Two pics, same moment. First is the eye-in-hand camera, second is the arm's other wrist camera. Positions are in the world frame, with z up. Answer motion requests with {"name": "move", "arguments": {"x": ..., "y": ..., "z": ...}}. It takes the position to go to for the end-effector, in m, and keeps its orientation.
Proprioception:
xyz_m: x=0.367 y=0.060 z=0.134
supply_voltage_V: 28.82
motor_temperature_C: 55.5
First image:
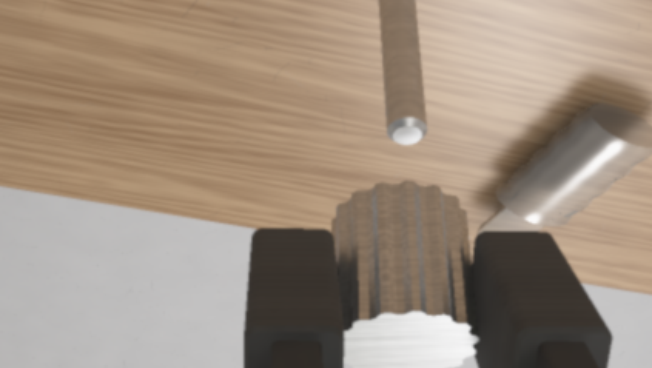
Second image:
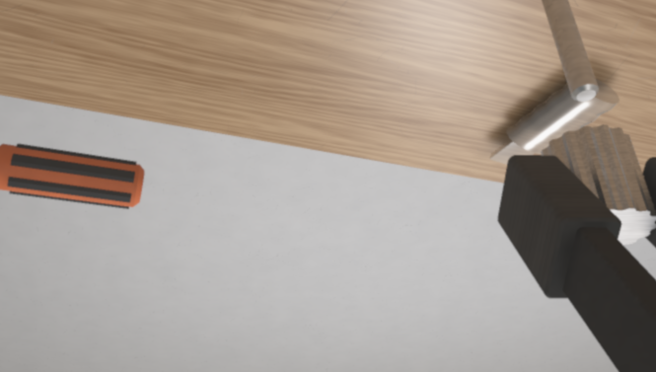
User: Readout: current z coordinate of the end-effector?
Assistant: 0.134
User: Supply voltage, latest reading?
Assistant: 28.82 V
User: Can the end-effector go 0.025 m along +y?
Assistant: {"name": "move", "arguments": {"x": 0.367, "y": 0.085, "z": 0.134}}
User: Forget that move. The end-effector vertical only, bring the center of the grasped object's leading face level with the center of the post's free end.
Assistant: {"name": "move", "arguments": {"x": 0.367, "y": 0.060, "z": 0.123}}
